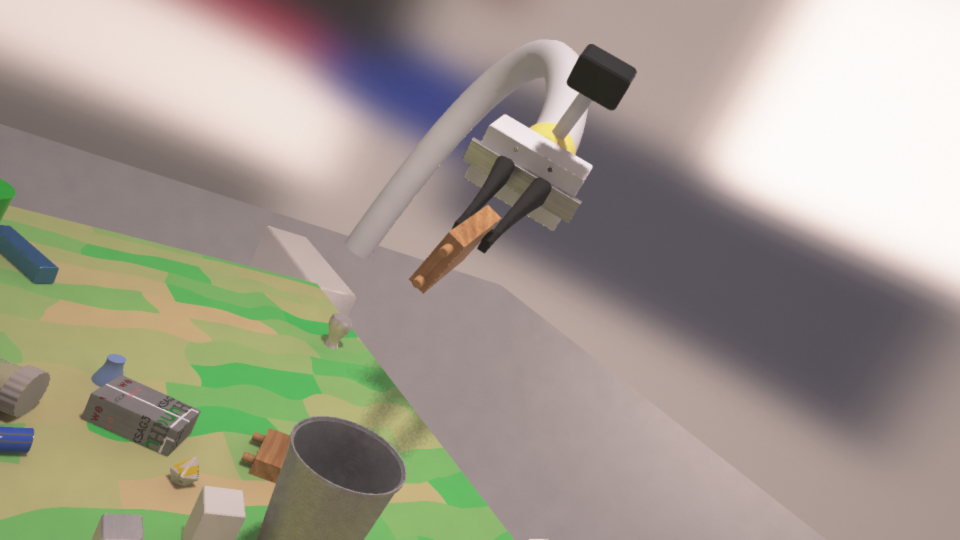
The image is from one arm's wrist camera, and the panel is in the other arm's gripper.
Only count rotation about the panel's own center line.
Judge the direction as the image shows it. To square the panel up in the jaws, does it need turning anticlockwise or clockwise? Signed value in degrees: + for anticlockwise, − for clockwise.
12
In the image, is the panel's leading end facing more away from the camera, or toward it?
Toward
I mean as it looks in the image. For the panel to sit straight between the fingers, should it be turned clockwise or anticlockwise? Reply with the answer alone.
Anticlockwise
